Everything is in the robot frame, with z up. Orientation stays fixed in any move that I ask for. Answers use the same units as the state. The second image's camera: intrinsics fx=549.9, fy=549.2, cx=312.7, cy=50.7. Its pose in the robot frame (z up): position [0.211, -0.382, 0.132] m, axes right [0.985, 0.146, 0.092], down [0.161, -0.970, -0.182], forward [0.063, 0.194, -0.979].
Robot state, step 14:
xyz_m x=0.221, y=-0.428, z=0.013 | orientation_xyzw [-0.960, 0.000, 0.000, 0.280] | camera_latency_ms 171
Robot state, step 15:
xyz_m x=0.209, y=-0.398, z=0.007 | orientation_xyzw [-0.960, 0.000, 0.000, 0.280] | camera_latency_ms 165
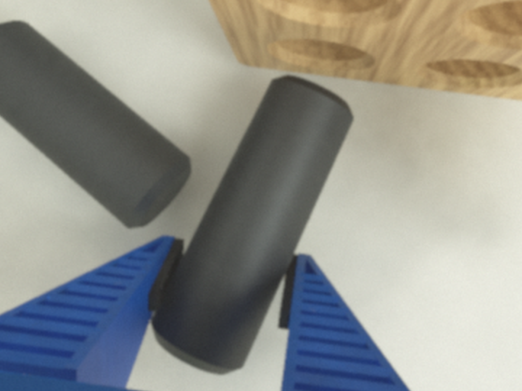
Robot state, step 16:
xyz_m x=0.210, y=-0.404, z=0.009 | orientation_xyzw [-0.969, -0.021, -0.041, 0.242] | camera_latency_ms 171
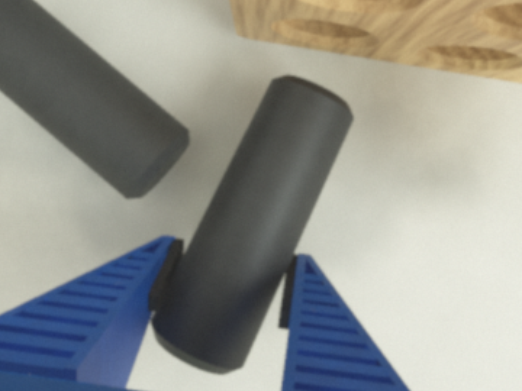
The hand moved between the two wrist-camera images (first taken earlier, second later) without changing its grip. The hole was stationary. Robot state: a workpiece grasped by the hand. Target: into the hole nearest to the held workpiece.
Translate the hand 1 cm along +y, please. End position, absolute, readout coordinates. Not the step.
x=0.210, y=-0.394, z=0.009
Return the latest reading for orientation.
[-0.969, -0.021, -0.041, 0.242]
